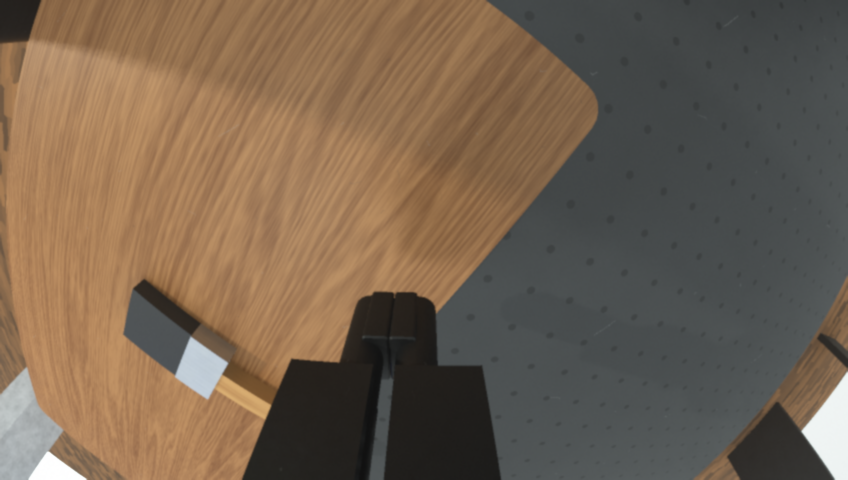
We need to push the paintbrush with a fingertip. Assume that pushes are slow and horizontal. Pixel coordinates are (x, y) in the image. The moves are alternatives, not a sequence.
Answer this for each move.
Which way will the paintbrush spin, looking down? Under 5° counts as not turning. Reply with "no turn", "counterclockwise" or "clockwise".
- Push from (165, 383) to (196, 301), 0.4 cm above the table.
clockwise
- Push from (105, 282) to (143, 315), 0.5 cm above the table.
no turn
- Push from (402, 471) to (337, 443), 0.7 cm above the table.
no turn
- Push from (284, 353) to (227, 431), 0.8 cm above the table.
clockwise
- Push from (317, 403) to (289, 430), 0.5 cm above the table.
clockwise
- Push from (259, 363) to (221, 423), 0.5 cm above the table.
clockwise
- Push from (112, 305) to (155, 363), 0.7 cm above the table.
counterclockwise
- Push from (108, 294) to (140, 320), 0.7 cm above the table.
no turn
